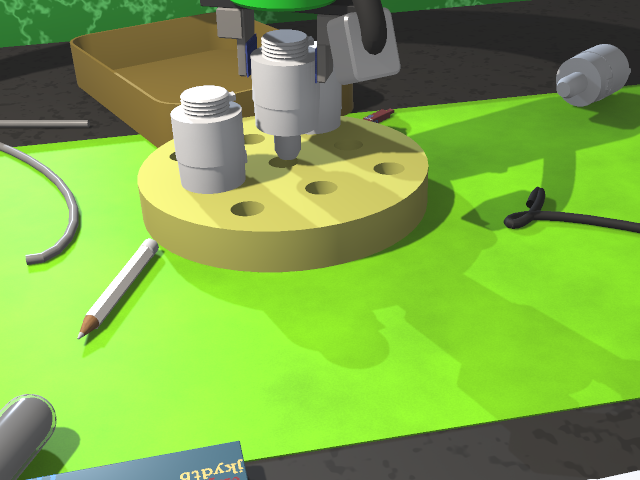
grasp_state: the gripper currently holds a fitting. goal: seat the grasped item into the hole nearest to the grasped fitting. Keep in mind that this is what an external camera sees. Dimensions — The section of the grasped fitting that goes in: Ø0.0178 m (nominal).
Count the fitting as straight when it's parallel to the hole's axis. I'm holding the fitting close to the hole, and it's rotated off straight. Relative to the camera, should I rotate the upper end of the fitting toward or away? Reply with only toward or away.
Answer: away
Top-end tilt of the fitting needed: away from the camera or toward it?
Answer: The top end needs tilting 3° away from the camera.
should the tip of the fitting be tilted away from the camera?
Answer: no
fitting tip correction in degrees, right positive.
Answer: 2
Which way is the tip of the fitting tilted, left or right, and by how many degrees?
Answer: Left, 2 degrees
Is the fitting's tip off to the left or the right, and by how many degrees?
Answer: The left, 2°
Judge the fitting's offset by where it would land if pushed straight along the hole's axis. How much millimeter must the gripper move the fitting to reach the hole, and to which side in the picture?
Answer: 3.0 mm to the left
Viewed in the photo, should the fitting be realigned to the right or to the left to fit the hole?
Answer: Left
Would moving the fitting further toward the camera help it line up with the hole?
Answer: Yes
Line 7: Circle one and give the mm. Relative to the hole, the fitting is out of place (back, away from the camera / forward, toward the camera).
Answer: Back, away from the camera, 3.9 mm
